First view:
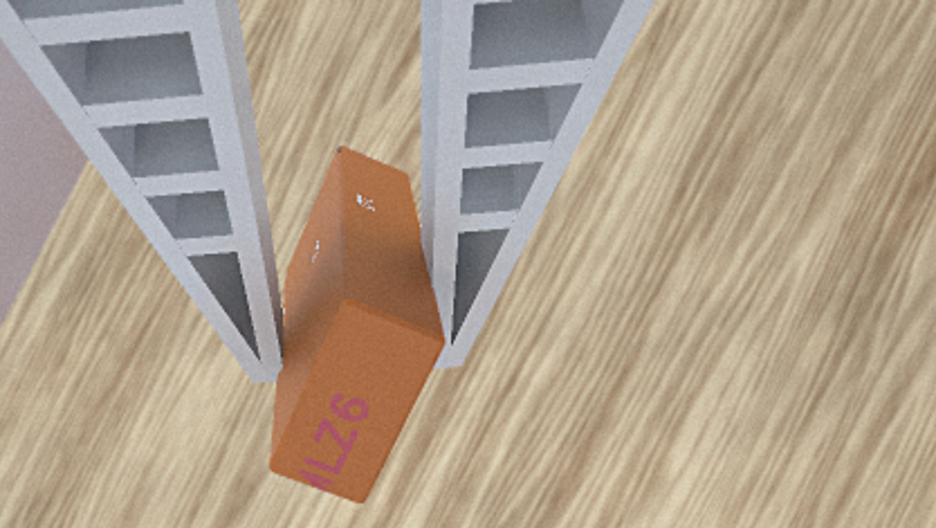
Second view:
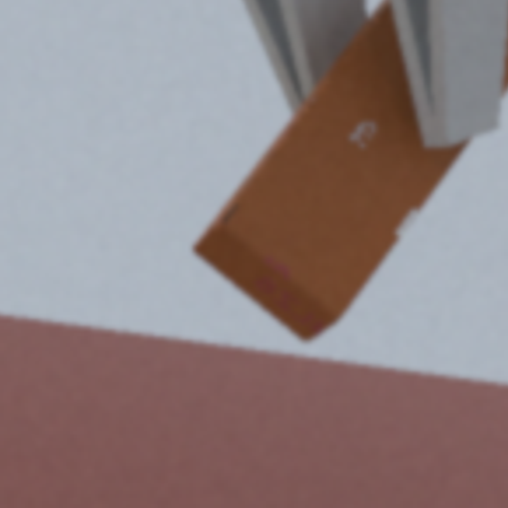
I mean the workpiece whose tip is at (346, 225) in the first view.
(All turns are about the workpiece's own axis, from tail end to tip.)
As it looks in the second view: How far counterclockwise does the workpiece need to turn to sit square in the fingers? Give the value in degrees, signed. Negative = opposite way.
-27.4
